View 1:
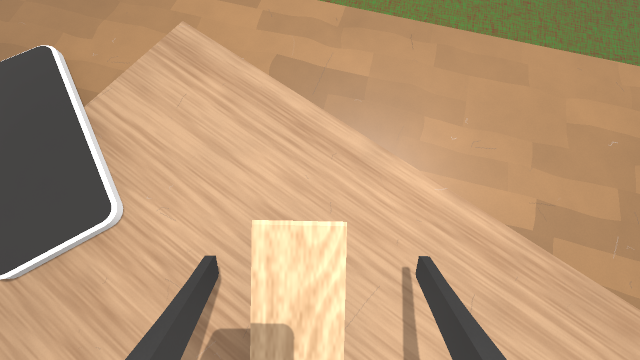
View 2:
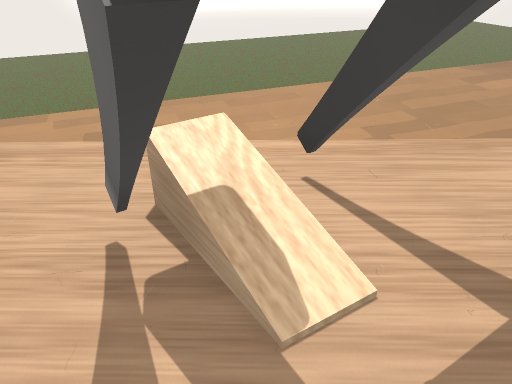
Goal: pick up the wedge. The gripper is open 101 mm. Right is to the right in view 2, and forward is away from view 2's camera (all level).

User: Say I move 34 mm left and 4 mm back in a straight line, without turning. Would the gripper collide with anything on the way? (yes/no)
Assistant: no
